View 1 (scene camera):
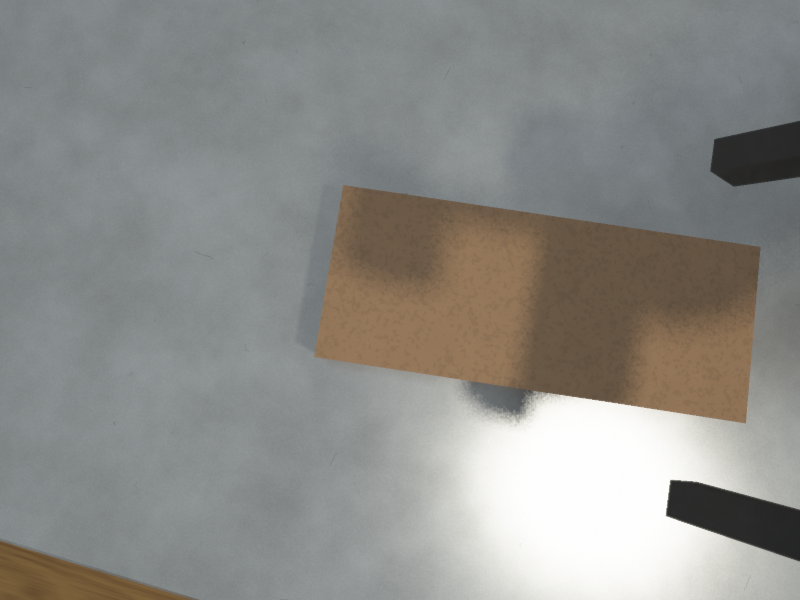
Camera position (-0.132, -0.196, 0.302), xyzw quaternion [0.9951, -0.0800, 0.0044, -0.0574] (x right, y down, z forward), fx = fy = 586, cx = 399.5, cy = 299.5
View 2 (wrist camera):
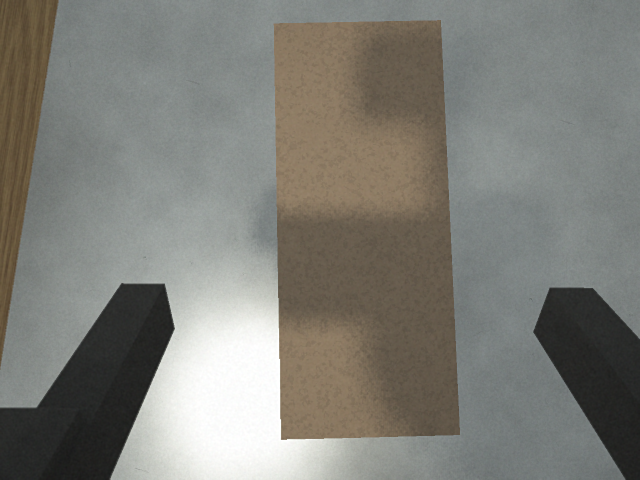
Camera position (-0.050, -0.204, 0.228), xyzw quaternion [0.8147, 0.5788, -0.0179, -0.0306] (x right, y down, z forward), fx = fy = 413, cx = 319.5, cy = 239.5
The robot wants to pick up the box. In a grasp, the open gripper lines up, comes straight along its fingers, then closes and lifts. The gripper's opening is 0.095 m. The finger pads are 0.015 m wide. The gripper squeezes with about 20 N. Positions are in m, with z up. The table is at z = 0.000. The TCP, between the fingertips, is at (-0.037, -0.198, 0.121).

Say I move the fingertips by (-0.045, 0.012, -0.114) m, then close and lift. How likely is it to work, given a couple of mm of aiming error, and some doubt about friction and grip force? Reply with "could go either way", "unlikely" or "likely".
unlikely

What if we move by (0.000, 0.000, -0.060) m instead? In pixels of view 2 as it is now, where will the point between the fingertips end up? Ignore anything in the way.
(342, 294)

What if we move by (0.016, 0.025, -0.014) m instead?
(451, 329)

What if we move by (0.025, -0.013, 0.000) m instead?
(340, 422)

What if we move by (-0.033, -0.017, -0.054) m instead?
(274, 230)

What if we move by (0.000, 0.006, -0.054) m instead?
(358, 289)

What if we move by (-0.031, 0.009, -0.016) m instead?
(346, 195)

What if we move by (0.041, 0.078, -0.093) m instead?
(519, 316)
